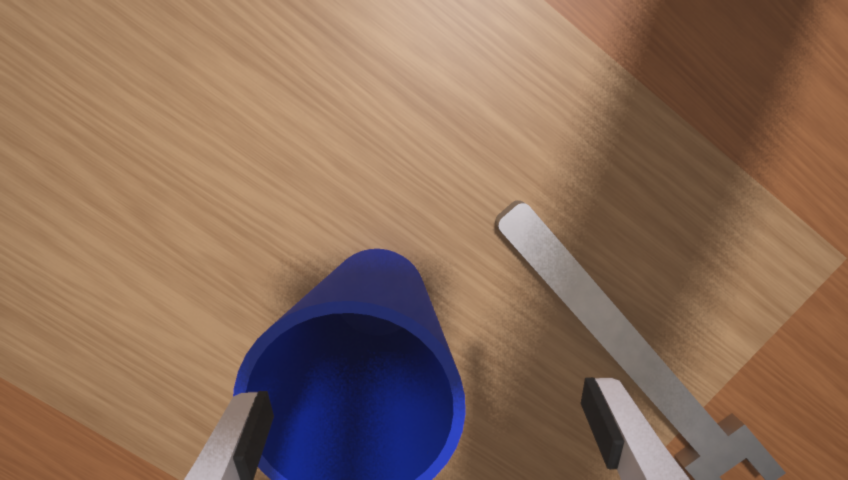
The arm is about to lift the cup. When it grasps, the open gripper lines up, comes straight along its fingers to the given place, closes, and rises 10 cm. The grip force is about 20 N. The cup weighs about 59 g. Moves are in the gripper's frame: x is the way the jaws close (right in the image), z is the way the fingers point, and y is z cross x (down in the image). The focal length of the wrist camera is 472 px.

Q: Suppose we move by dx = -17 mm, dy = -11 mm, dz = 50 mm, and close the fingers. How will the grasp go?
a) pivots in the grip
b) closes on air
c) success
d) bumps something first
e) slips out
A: b

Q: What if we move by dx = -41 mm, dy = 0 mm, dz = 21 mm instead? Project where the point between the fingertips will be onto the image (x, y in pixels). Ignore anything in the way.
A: (265, 341)

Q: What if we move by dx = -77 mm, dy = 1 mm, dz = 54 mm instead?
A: (180, 281)

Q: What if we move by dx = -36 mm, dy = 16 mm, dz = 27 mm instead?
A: (300, 370)

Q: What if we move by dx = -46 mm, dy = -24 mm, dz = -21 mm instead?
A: (129, 399)

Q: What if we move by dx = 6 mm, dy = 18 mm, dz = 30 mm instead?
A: (446, 362)

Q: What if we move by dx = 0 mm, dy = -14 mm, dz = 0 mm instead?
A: (425, 345)

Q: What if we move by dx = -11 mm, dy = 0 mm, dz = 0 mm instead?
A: (374, 398)
